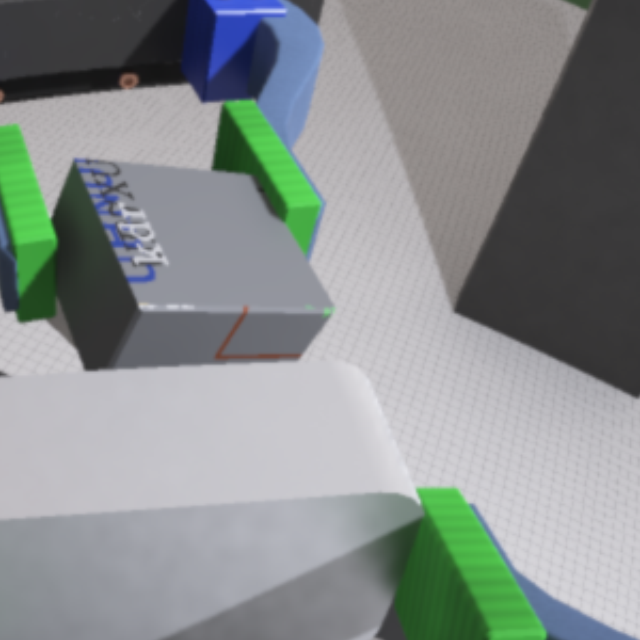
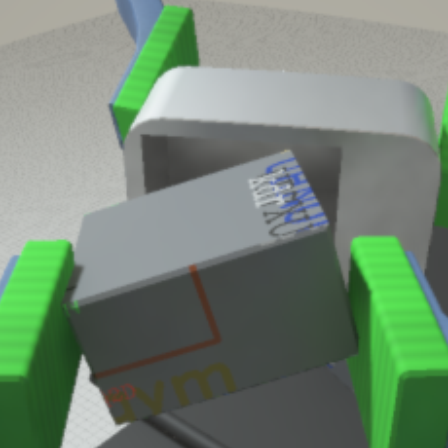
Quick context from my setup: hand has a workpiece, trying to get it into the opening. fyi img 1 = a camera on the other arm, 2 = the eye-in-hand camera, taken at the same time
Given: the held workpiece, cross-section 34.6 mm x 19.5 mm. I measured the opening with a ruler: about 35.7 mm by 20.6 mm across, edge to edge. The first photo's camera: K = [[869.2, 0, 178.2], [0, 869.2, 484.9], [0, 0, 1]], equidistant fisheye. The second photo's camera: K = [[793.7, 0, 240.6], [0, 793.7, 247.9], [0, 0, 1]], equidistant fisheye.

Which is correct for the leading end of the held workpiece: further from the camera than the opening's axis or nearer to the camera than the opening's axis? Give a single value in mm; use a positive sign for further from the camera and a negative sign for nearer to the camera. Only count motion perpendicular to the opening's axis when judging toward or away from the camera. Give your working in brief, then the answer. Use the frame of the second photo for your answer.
The second photo: leading end at (204, 234), opening at (240, 190)
The first photo: leading end at (218, 352), opening at (213, 439)
Let g be the gap along the axis, d the offset away from the second photo's camera, and s the offset to the right in the second photo
s ≈ -3.8 mm
In the second photo it looks 8.5 mm out along the axis: 0.54 g + 0.84 d + 0.02 s = 8.5
In the first photo it looks 12.6 mm out along the axis: 0.73 g - 0.68 d = 12.6
Solving: g = 16.7 mm, d = -0.6 mm
Answer: -0.6

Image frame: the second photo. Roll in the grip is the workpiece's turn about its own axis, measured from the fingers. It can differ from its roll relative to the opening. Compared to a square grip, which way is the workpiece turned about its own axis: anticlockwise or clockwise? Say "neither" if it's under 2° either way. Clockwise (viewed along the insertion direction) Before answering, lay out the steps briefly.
Across its leading end, its midline runs from (108, 264) to (301, 204)
Square in the fingers, that would run from (102, 237) to (304, 231)
So it's rolled about 17° anticlockwise
Answer: anticlockwise

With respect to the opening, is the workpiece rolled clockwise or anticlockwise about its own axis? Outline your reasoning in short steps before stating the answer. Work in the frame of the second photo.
Across its leading end, its midline runs from (108, 264) to (301, 204)
Matched to the opening, that would run from (102, 237) to (304, 231)
So it's rolled about 17° anticlockwise
Answer: anticlockwise

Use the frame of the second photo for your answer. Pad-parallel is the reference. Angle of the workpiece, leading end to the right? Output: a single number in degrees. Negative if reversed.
-3

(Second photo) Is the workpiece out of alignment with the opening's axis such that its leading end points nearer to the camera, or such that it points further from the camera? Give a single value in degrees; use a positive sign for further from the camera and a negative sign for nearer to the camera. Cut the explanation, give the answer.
16

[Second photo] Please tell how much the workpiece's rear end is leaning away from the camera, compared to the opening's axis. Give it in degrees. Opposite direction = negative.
-16

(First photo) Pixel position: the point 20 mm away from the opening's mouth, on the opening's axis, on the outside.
(191, 347)

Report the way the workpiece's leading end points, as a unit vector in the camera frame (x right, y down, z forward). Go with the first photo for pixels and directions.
[0.34, 0.84, -0.42]

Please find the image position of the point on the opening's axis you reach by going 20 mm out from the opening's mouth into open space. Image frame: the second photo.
(222, 255)

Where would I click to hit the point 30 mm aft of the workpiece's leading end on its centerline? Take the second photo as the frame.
(215, 321)

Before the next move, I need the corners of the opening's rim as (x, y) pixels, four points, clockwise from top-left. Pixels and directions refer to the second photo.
(140, 134), (342, 147), (334, 244), (148, 229)

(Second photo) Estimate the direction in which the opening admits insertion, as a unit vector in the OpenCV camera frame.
[0.14, -0.58, 0.80]

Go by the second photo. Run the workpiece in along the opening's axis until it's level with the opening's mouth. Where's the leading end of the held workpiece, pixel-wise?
(220, 181)

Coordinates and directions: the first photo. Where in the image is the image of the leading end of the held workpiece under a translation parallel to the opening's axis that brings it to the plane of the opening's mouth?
(240, 430)
